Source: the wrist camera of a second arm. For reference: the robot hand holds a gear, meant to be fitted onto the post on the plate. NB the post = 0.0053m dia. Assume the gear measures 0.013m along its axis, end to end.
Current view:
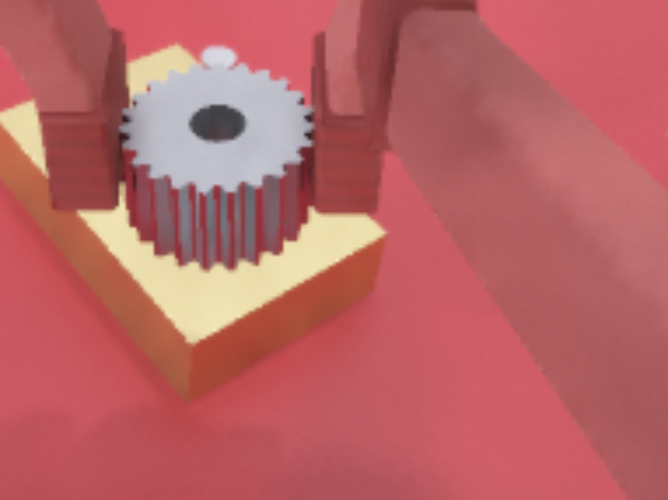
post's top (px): (218, 57)
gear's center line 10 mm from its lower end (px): (218, 143)
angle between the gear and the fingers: 0.0 degrees
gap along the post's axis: 2 mm
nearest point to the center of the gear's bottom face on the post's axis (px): (219, 47)
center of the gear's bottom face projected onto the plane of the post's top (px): (218, 210)
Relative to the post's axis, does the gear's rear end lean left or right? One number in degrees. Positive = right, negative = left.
-5.1
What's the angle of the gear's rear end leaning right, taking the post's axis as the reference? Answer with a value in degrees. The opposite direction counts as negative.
-5.1
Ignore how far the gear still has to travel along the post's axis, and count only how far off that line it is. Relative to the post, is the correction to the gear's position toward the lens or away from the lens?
Away from the lens
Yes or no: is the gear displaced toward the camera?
Yes
